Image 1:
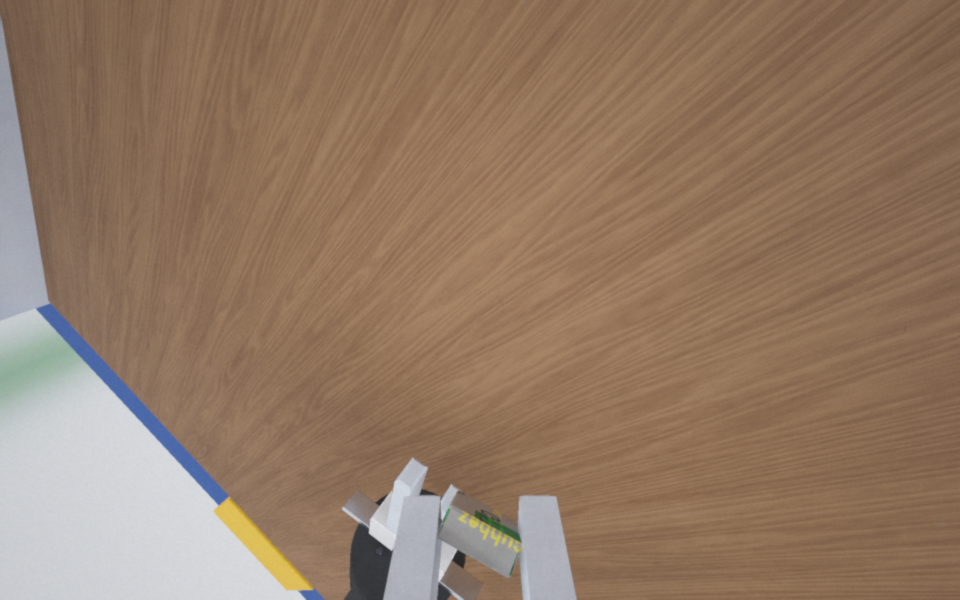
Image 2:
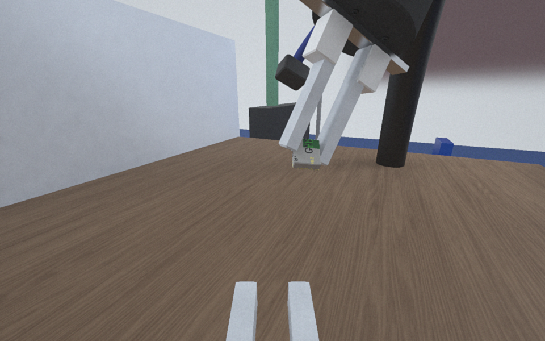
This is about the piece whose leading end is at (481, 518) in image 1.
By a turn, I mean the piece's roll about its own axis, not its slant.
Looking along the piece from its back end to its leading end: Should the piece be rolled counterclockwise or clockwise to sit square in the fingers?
counterclockwise
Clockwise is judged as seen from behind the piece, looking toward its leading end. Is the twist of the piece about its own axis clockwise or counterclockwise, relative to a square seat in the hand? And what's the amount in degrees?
clockwise, 26°
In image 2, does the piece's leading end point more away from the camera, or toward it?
toward
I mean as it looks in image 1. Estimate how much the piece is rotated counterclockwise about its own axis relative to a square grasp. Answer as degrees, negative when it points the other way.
-26
